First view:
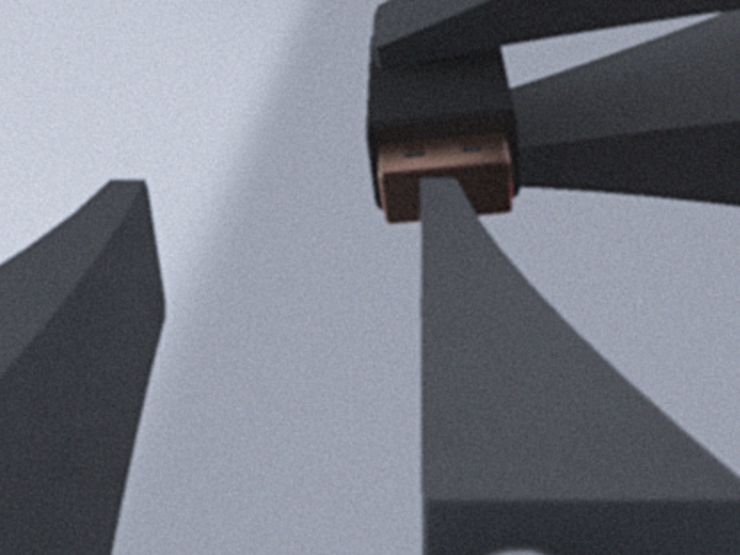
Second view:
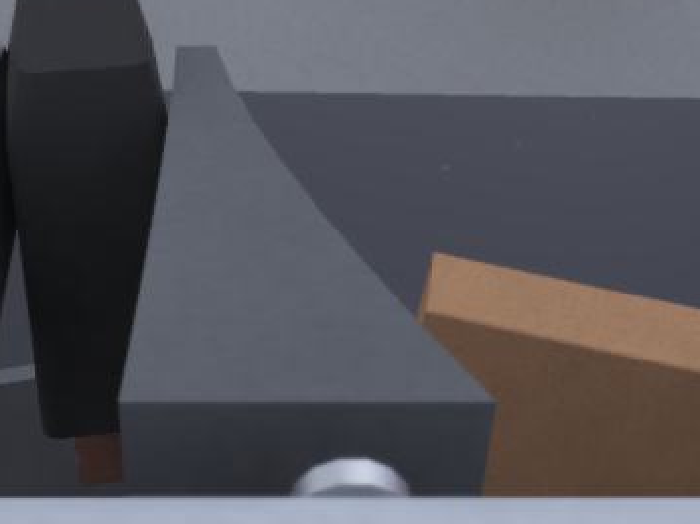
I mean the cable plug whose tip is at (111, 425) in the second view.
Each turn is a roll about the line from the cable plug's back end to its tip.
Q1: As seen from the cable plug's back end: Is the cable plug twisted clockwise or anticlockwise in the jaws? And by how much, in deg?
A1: 8.7° anticlockwise
